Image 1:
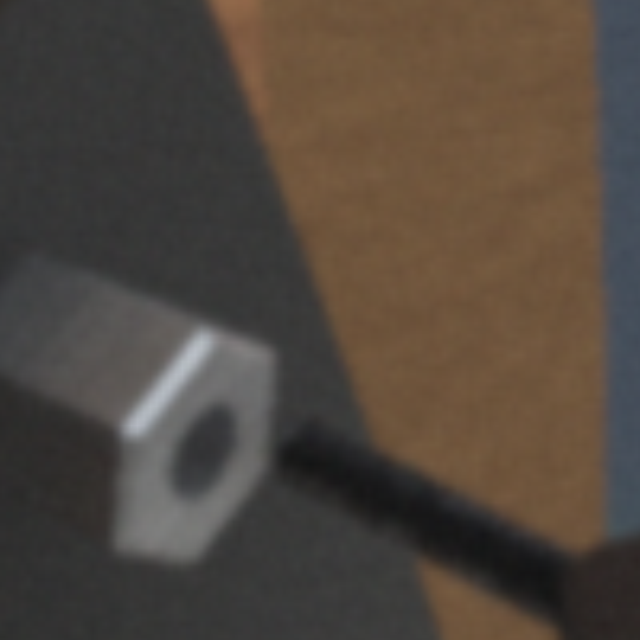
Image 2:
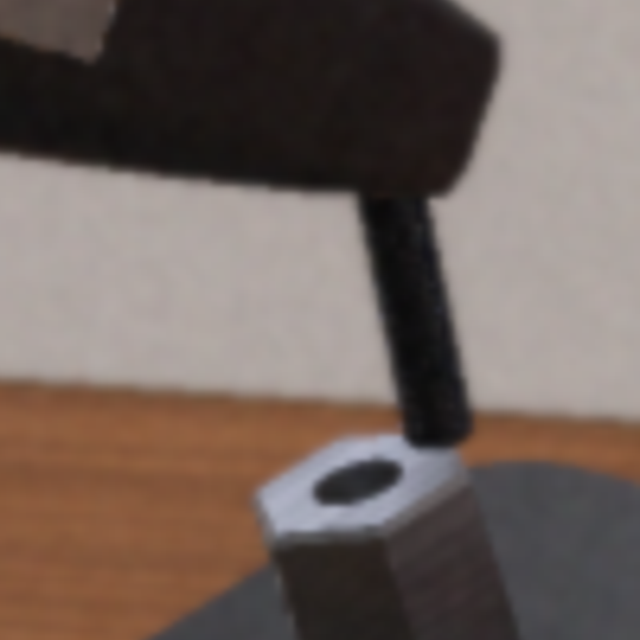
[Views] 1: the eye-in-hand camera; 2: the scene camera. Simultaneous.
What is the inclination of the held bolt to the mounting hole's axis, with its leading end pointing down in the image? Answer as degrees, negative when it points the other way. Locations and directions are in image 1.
-3
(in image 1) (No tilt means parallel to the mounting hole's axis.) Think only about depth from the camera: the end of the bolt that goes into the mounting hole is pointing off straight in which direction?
Toward the camera
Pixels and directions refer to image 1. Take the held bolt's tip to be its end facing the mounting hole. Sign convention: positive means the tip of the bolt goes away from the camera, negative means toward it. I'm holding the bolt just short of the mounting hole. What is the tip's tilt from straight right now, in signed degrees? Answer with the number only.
-7
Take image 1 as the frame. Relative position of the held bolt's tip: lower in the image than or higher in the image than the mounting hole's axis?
Higher
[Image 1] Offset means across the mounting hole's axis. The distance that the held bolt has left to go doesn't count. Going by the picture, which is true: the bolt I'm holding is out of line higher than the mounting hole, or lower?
higher
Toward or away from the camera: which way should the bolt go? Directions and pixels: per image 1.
Toward the camera
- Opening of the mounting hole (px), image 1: x=204, y=453
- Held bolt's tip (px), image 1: x=292, y=447
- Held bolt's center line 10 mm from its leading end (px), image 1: x=521, y=568
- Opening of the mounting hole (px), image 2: x=357, y=482
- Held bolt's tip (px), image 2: x=440, y=433
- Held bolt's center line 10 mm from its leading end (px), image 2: x=397, y=227
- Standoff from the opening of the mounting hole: 1 mm
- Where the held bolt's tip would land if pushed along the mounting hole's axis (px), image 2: x=448, y=460
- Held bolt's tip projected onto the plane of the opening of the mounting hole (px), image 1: x=265, y=435
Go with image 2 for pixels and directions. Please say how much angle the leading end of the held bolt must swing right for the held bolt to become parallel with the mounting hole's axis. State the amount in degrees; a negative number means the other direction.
5
